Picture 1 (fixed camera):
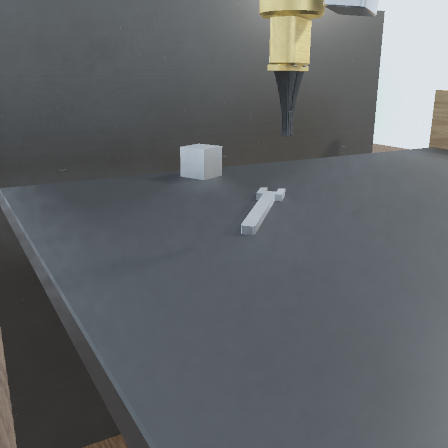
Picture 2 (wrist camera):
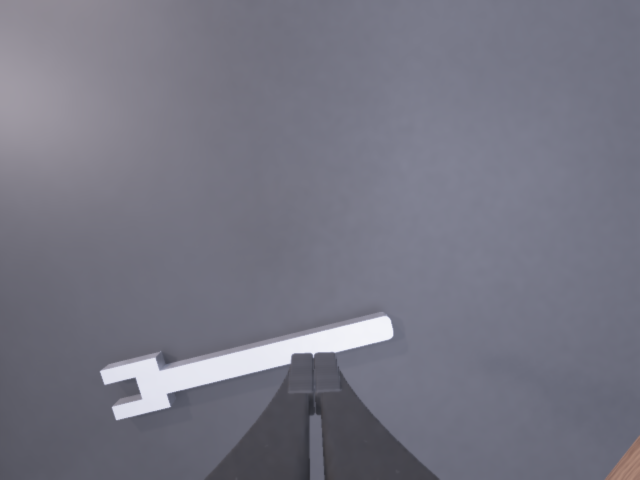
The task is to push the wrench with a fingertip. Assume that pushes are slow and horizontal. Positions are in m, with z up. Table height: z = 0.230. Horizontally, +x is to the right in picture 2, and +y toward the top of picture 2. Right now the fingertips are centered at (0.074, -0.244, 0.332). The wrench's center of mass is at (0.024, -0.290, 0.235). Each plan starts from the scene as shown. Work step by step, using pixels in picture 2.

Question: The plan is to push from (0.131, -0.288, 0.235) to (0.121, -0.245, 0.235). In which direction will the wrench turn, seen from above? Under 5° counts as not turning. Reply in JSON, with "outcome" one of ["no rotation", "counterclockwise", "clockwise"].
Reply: Center of mass: (238, 360)
Path: (395, 357) to (382, 295)
Looking along the push, its line passes 0.105 m right of the center of mass.
Pushing on the right turns it counterclockwise.
Answer: {"outcome": "counterclockwise"}

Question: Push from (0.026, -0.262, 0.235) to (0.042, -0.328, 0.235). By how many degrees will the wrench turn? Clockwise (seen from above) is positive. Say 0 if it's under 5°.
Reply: Center of mass: (238, 360)
Path: (241, 320) to (267, 414)
Looking along the push, its line passes 0.009 m left of the center of mass.
Pushing on the left turns it clockwise.
Answer: 26

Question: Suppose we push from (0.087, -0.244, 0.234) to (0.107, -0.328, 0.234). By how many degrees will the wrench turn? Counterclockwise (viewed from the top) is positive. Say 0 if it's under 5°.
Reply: Center of mass: (238, 360)
Path: (331, 293) to (359, 411)
Looking along the push, its line passes 0.072 m left of the center of mass.
Pushing on the left turns it clockwise.
Answer: -32

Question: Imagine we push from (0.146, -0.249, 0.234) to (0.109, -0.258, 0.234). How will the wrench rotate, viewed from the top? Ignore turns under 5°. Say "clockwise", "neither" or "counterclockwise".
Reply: Center of mass: (238, 360)
Path: (418, 301) to (363, 314)
Looking along the push, its line passes 0.011 m right of the center of mass.
The fingertip meets that side 47° from head-on, so it slides along it, and the force ends up near the center of mass.
Answer: neither

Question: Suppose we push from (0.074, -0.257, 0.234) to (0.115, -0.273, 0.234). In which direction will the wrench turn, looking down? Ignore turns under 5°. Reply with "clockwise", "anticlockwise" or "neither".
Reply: Center of mass: (238, 360)
Path: (312, 313) to (372, 334)
Looking along the push, its line passes 0.048 m left of the center of mass.
Pushing on the left turns it clockwise.
Answer: clockwise
